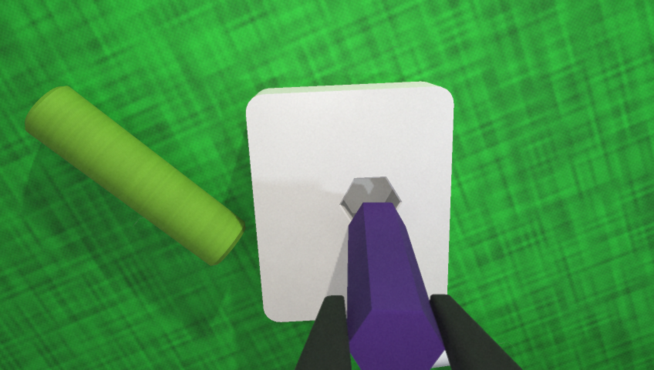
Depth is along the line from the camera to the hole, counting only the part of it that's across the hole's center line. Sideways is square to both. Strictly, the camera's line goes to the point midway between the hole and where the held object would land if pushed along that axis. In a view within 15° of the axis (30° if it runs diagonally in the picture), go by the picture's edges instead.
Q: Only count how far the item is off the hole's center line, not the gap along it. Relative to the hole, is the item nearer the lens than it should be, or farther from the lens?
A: Farther
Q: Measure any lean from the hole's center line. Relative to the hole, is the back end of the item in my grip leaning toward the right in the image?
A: No
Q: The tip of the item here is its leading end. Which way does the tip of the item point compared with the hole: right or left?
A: Right
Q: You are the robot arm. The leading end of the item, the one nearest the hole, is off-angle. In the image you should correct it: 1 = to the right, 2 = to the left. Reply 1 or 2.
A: 2
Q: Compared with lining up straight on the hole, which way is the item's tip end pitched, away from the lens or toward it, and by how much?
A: Away from the lens, 3°
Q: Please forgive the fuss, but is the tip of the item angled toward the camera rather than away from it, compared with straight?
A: No
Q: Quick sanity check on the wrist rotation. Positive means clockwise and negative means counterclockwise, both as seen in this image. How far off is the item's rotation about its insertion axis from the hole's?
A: 2°
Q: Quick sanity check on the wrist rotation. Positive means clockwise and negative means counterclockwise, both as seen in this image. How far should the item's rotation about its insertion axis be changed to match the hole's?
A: -2°
